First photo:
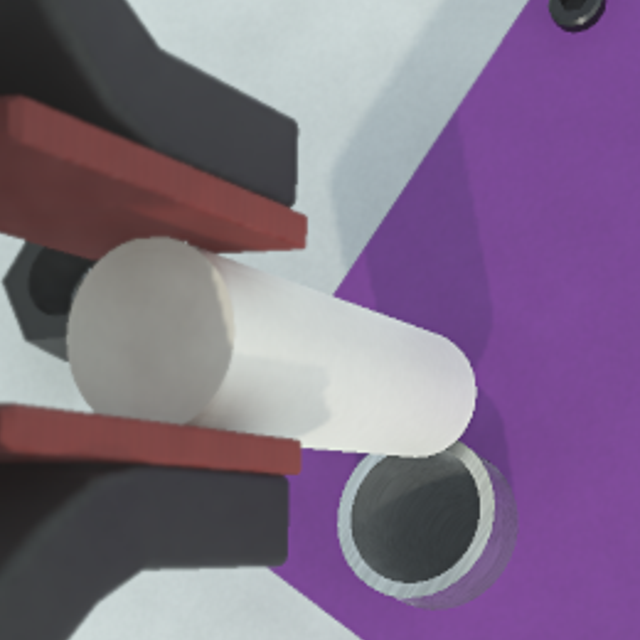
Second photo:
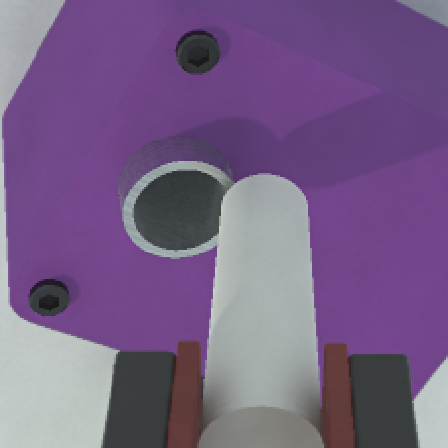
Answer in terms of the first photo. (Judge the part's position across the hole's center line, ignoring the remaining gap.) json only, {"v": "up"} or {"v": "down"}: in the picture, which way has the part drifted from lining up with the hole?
{"v": "up"}
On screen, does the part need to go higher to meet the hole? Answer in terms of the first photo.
No
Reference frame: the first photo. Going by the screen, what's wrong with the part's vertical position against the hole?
It's high
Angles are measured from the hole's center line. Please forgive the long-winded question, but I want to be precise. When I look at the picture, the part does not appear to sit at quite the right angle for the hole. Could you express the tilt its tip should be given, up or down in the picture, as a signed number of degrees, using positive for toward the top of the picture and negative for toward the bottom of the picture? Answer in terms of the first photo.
-12°
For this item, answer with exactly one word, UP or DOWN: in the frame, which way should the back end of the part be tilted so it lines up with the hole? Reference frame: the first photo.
UP
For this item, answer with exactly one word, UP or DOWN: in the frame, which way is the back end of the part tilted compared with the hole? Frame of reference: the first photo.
DOWN
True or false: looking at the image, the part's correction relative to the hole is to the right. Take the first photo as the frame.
False
